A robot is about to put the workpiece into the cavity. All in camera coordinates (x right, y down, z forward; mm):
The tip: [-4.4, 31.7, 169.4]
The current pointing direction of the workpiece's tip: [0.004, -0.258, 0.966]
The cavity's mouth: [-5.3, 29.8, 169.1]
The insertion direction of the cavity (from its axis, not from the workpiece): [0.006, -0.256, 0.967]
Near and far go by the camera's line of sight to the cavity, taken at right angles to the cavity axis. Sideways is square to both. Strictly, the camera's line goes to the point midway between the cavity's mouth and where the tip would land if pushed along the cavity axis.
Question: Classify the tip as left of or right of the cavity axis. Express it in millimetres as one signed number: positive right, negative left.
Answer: +1.1
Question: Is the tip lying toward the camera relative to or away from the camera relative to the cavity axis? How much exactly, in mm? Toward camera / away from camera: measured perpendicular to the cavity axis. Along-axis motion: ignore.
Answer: 1.8 mm away
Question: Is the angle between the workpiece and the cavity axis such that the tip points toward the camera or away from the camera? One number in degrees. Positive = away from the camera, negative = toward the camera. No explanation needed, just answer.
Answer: 0
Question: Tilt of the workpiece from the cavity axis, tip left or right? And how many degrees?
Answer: 0°
